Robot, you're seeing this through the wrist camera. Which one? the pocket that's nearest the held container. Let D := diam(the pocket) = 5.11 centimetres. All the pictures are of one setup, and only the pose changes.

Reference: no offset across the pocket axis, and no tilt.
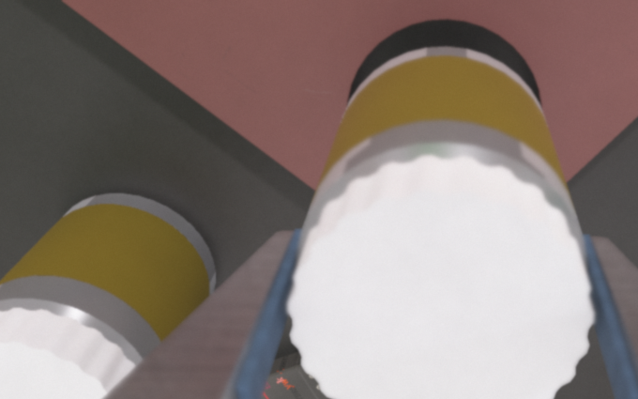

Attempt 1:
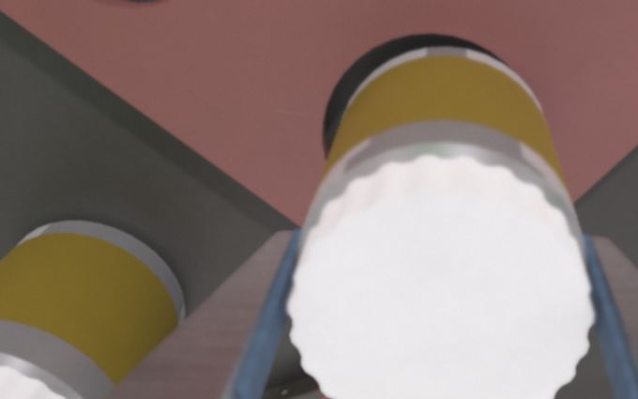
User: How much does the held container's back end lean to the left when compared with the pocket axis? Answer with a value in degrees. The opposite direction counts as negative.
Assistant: 0
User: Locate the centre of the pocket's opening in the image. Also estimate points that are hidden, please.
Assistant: [430, 144]
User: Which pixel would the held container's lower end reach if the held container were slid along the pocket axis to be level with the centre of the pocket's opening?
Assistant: [443, 149]
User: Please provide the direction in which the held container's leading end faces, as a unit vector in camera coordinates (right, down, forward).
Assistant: [0.02, -0.54, 0.84]
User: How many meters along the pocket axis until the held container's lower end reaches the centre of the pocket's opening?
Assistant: 0.000 m

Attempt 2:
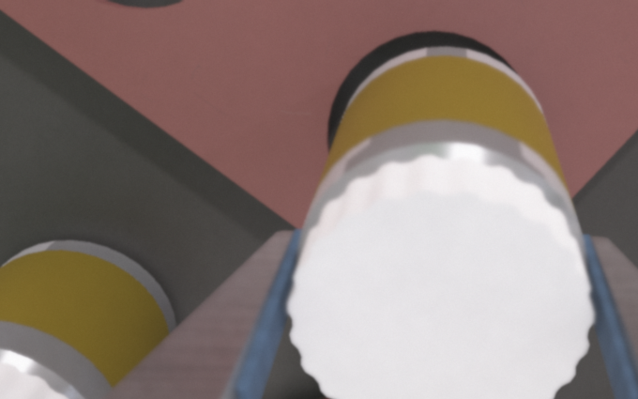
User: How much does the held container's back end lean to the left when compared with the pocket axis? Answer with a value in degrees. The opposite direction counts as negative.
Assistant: +5
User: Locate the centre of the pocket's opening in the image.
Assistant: [432, 141]
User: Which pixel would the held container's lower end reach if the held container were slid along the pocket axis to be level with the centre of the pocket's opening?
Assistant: [441, 145]
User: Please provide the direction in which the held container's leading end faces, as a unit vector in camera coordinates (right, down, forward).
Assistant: [0.02, -0.54, 0.84]
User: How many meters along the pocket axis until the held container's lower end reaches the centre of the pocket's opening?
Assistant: Hard to tell from nearly end-on: probably 0.000 to 0.008 m. A look from the side would help.

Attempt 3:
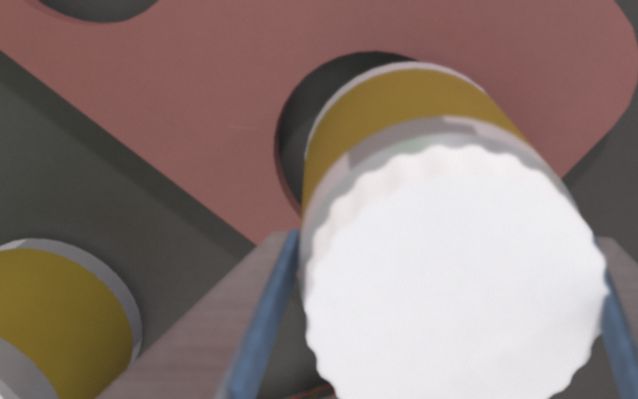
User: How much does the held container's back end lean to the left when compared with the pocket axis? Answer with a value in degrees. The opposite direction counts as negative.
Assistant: -10
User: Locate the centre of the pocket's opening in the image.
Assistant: [377, 159]
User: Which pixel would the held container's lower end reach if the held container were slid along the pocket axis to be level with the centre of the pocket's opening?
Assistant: [410, 161]
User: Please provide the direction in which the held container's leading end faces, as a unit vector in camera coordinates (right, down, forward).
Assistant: [-0.14, -0.47, 0.87]
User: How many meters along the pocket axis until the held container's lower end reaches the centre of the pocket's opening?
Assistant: 0.004 m
